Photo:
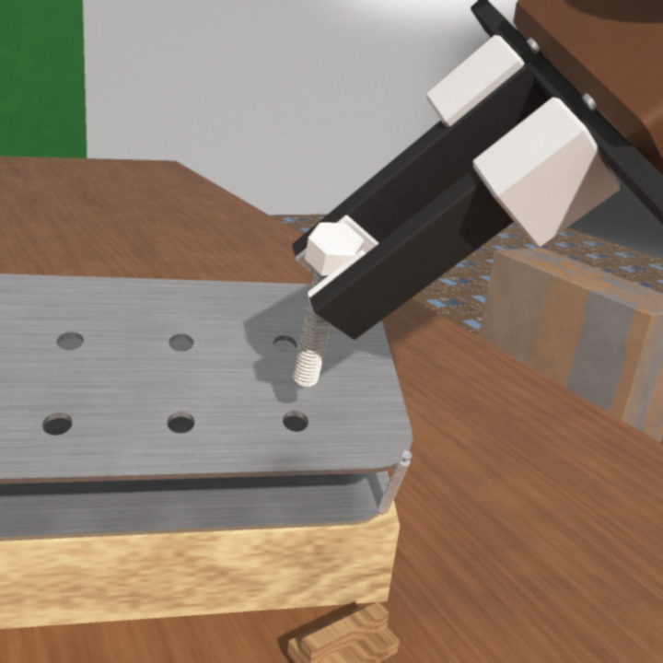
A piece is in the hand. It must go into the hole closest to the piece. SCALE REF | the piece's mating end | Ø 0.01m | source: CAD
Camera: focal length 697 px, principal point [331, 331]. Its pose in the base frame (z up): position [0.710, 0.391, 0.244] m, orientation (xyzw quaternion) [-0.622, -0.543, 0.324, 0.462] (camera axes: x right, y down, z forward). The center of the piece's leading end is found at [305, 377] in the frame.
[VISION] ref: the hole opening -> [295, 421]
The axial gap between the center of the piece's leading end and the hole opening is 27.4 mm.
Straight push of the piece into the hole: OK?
Yes. It's lined up and straight, so slide it straight in.

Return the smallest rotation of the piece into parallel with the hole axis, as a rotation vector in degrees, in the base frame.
[0, 0, 0]

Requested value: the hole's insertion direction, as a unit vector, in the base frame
[-0.40, 0.00, -0.92]

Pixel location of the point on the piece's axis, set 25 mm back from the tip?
[315, 332]

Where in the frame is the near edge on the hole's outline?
[293, 431]

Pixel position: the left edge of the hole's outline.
[282, 418]

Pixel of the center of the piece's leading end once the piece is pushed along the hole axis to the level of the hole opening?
[295, 420]
